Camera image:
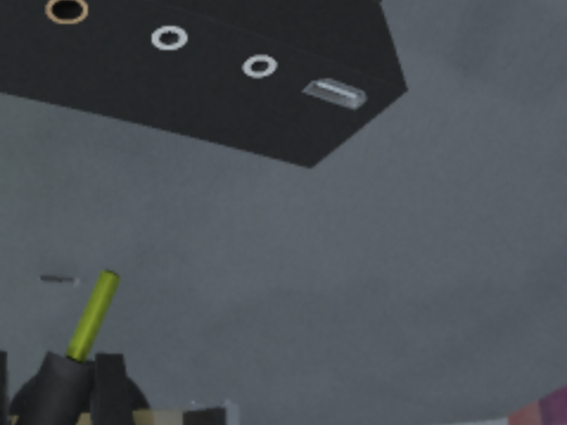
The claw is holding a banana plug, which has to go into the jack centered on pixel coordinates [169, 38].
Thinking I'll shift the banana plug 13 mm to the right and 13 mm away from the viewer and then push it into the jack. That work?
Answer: Not yet. That move goes the wrong way. Swing the banana plug's tail end 24 degrees to the right and 12 degrees toward the viewer, pivoting on its tip. Move the banana plug 13 mm to the right and 13 mm toward the viewer. Then guide it straight in.
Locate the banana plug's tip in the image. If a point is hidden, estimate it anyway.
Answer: [112, 272]
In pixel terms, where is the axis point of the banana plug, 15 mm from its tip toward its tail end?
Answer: [79, 346]
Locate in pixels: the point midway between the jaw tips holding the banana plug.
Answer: [50, 379]
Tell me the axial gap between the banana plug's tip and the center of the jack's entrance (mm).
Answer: 45 mm
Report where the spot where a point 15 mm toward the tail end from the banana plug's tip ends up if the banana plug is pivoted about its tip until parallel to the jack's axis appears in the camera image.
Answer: [112, 350]
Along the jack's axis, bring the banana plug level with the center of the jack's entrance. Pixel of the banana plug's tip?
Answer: [108, 81]
